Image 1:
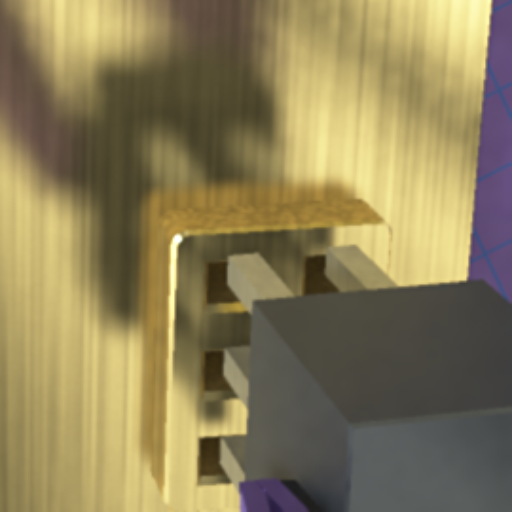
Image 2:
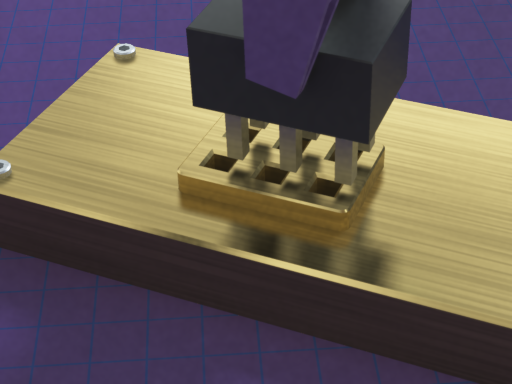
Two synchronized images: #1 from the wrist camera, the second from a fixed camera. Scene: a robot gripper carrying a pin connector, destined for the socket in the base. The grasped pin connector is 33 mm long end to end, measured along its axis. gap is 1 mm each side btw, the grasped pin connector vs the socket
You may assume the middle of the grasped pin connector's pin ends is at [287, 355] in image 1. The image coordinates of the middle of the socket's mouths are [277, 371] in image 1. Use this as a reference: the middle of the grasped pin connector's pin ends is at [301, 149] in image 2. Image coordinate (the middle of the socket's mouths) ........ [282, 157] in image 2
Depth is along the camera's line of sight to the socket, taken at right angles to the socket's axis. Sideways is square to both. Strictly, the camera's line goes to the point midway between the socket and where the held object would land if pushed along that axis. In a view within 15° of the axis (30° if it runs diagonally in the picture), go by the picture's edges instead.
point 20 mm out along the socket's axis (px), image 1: [362, 498]
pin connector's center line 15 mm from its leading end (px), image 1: [358, 447]
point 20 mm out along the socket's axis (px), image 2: [282, 76]
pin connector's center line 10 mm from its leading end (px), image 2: [301, 111]
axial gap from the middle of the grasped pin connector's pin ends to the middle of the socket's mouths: 0.0028 m
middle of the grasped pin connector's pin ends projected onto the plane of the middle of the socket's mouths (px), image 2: [301, 160]
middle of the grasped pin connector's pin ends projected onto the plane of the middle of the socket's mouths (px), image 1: [276, 340]
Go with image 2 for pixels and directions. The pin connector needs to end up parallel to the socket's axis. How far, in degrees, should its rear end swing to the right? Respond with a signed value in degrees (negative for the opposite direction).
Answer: 1
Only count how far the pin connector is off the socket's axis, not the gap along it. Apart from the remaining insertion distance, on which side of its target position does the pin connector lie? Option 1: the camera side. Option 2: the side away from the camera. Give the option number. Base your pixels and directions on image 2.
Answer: 1
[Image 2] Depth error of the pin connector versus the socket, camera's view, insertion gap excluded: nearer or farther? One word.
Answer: nearer
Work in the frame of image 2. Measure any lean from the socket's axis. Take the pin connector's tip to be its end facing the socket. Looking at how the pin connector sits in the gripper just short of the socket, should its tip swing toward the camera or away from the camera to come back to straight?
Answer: Its tip should swing 3° toward the camera.
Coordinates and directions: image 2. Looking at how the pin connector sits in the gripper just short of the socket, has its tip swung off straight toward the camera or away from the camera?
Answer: Its tip has swung 3° away from the camera.
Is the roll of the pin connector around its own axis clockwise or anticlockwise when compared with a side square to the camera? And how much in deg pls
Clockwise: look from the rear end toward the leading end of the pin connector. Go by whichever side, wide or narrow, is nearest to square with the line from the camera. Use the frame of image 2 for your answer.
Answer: 21° clockwise
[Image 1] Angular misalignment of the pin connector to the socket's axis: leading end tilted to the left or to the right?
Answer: left
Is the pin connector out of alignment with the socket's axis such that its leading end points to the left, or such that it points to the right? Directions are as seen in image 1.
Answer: left
